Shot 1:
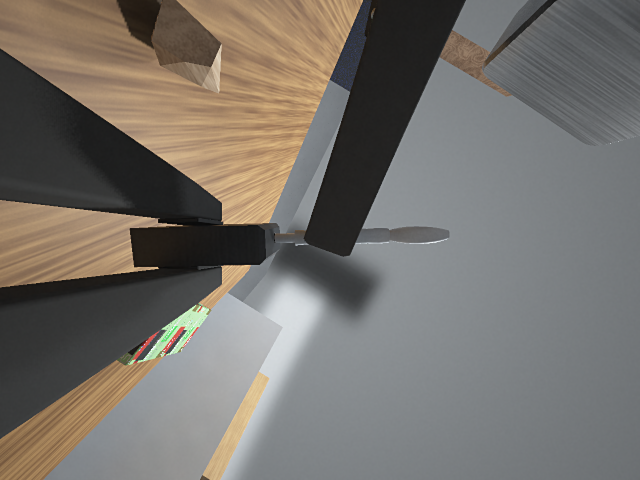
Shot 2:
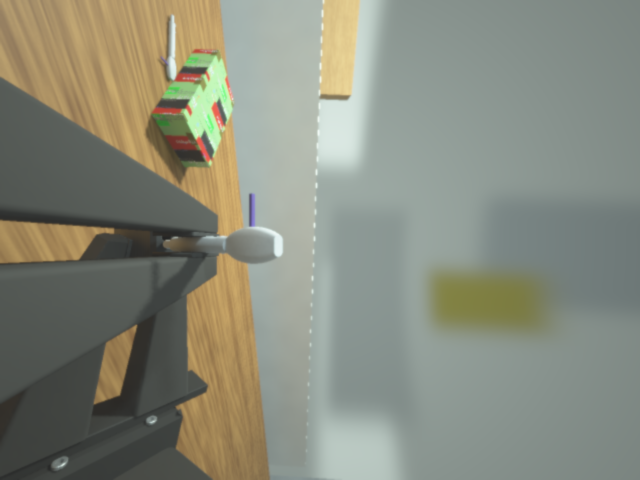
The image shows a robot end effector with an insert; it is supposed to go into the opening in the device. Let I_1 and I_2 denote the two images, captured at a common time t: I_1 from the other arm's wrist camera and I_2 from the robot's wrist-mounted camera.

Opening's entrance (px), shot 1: (275,237)
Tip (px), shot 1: (275,238)
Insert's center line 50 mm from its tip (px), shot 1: (407,235)
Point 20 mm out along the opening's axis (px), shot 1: (325,236)
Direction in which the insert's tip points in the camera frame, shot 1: [-1.00, 0.02, 0.04]
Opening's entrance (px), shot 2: (166,237)
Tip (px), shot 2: (167,244)
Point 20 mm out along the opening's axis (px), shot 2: (191,236)
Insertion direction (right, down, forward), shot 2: [-0.83, -0.01, 0.55]
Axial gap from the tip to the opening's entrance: 0.8 mm
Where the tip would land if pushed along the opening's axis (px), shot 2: (166,244)
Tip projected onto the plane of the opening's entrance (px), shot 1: (273,238)

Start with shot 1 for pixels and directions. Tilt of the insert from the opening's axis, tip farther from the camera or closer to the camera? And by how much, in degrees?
0°

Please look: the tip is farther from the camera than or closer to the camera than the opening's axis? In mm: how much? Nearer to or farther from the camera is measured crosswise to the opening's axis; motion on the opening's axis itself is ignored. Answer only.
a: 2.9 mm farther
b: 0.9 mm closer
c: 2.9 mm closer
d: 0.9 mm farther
c

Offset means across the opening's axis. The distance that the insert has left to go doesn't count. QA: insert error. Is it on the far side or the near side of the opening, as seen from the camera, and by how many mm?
Near side, 2.9 mm
